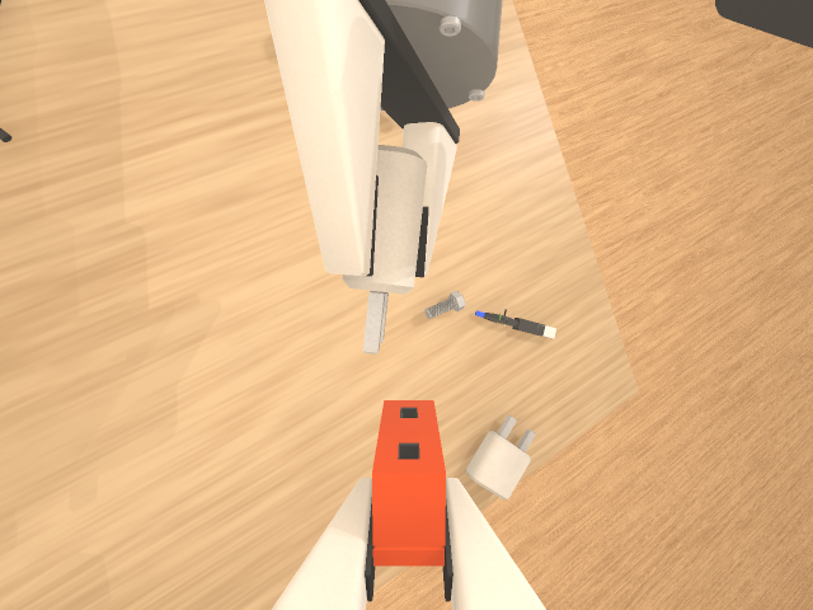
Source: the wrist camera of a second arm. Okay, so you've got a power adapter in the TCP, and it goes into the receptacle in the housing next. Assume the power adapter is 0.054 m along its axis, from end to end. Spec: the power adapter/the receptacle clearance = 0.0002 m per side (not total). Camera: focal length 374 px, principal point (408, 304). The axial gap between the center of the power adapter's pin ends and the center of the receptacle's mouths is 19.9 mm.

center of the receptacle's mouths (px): (408, 429)
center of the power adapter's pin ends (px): (374, 346)
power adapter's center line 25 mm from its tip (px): (383, 264)
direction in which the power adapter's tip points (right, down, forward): [-0.11, 0.99, 0.03]
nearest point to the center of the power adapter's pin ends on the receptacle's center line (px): (408, 359)
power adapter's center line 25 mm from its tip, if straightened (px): (373, 263)
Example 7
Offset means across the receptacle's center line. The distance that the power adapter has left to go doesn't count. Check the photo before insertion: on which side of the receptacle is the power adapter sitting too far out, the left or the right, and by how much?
The left, 9.8 mm
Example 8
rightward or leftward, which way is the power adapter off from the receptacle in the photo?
leftward
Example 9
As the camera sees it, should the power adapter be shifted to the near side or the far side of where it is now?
the near side
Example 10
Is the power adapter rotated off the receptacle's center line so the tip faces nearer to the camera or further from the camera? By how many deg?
6° nearer
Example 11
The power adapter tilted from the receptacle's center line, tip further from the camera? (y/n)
no
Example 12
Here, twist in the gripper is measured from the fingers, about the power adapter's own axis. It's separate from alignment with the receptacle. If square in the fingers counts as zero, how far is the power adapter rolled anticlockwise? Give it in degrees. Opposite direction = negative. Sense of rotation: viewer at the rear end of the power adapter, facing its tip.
21
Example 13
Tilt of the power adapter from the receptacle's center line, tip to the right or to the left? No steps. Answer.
left
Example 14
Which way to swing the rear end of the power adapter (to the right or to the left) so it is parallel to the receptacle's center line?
left
